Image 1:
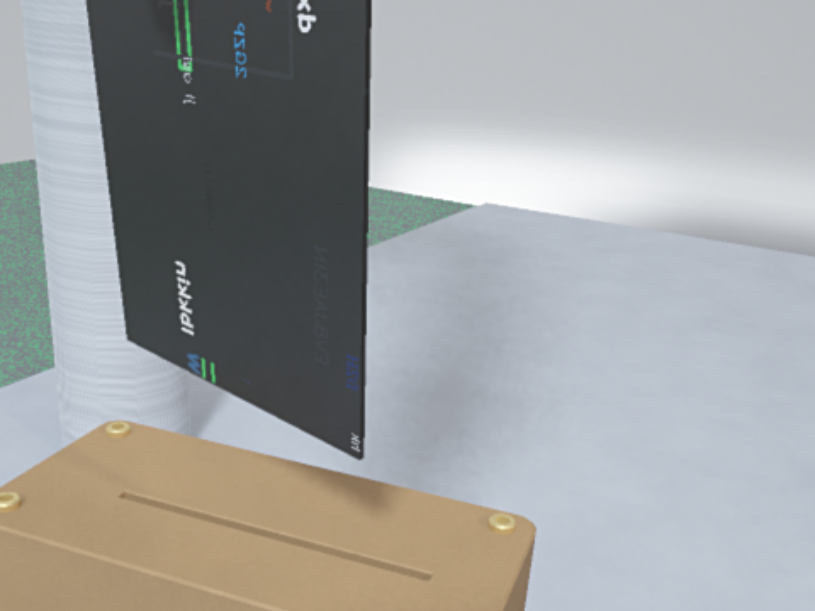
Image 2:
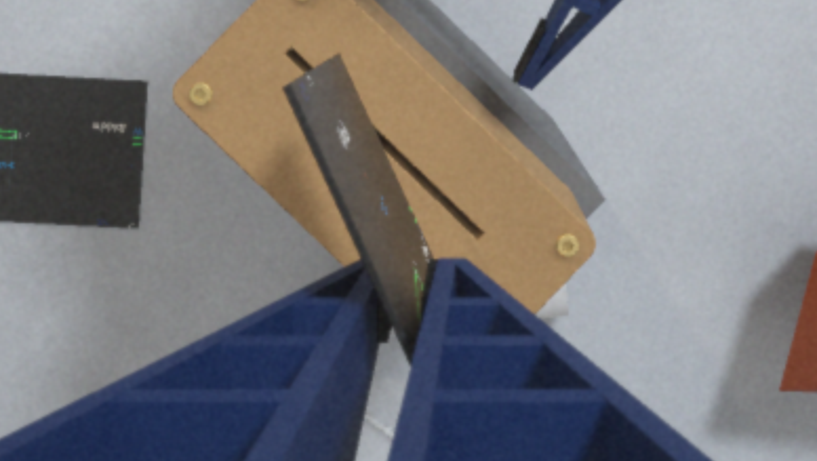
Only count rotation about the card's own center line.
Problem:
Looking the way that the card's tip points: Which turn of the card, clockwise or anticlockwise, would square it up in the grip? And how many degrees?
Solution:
25° clockwise
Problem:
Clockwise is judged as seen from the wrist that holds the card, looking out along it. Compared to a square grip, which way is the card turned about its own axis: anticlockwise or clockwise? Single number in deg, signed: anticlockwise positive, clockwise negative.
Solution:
+25
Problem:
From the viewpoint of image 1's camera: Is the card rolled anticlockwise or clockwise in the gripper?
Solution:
anticlockwise
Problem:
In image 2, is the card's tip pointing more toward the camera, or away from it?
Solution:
away
